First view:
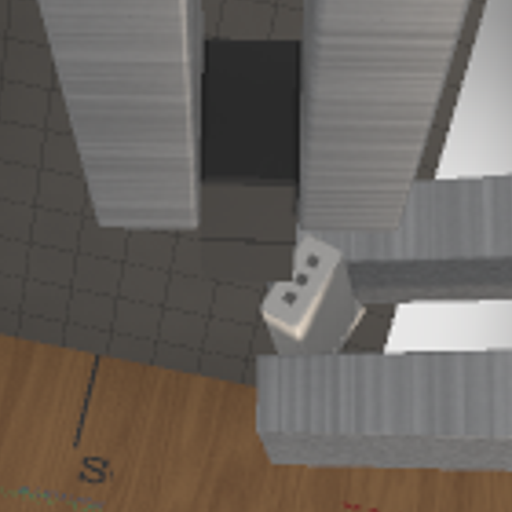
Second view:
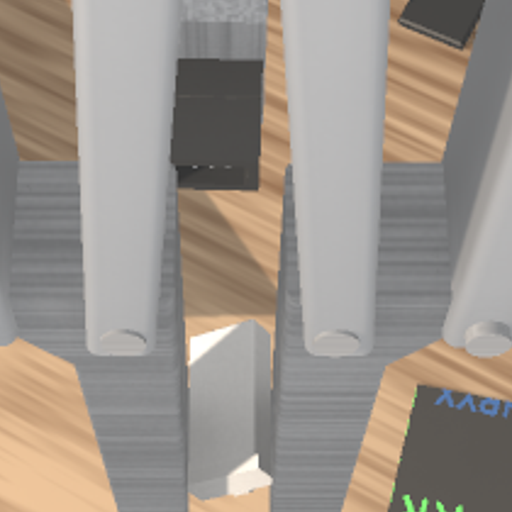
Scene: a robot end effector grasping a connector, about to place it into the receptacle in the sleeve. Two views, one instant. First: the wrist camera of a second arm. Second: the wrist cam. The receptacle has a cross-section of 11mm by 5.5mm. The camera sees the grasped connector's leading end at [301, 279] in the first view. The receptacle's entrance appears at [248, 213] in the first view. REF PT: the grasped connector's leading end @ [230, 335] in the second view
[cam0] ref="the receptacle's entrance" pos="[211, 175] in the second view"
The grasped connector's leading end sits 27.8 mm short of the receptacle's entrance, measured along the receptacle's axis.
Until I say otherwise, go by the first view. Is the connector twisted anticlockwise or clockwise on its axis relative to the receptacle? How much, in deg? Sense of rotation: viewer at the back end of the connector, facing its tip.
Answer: 31 deg anticlockwise
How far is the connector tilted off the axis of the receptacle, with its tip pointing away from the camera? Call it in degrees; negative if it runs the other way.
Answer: -2
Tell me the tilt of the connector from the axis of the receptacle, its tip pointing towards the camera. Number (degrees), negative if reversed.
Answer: 2
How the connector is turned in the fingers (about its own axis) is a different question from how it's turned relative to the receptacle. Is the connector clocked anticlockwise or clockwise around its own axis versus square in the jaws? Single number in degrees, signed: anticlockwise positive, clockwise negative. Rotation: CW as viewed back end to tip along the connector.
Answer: 31
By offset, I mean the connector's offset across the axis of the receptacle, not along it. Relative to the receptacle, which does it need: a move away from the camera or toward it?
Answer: toward
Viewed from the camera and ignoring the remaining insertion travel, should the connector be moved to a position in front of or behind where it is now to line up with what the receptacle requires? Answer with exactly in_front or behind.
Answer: in_front
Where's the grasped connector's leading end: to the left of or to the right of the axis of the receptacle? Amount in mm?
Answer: 5.9 mm right
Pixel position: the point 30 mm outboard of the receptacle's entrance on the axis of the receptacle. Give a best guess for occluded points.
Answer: [246, 315]
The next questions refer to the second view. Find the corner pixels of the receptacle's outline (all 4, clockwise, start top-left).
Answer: [173, 165], [248, 167], [247, 185], [174, 183]
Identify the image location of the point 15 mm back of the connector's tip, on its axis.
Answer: [229, 431]
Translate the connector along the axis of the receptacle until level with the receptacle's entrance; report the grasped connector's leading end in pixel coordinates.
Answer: [236, 155]
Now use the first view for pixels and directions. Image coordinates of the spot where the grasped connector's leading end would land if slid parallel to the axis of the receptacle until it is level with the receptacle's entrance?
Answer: [309, 180]
